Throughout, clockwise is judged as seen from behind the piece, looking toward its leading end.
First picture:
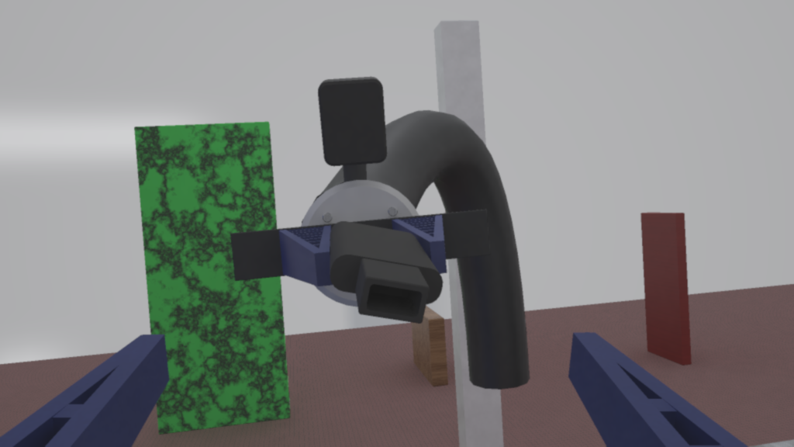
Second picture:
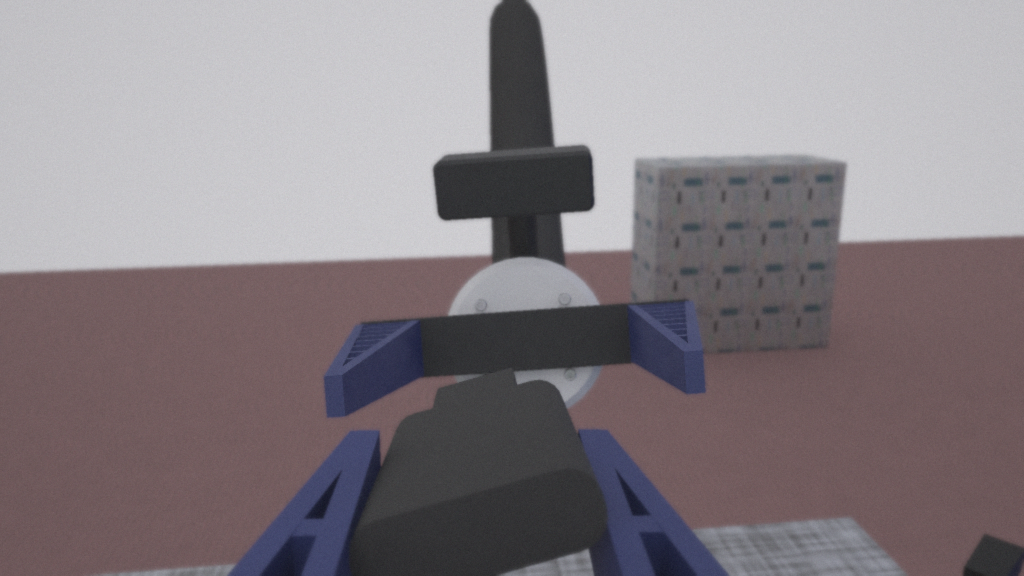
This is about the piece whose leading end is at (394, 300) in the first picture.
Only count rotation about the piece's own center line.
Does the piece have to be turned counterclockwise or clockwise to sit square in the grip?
Clockwise
